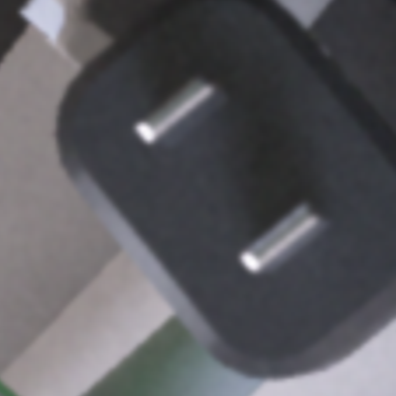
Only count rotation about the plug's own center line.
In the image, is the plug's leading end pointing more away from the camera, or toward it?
Toward
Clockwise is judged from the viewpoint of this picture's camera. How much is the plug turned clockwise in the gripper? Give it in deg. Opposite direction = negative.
11
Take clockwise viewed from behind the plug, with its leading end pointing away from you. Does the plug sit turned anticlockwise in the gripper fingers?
Yes
